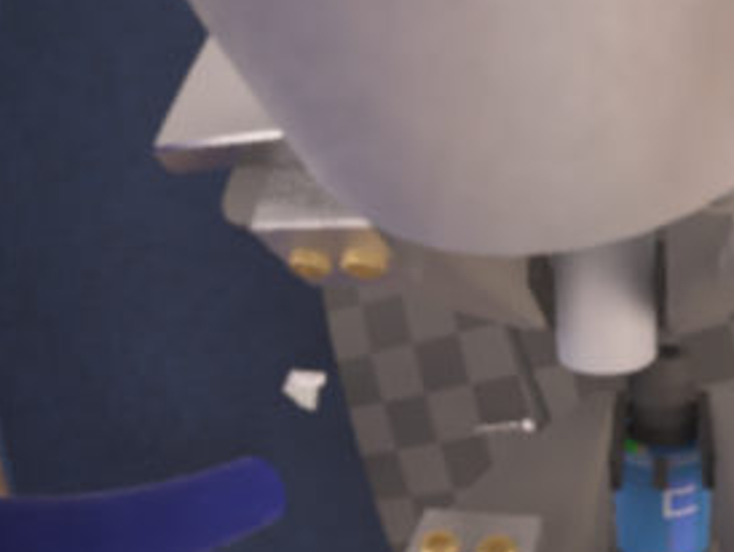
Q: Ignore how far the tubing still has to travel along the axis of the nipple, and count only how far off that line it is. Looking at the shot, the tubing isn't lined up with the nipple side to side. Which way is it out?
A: Left
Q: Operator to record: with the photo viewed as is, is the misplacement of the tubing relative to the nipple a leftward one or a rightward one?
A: Leftward
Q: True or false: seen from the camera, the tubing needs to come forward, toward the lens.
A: False
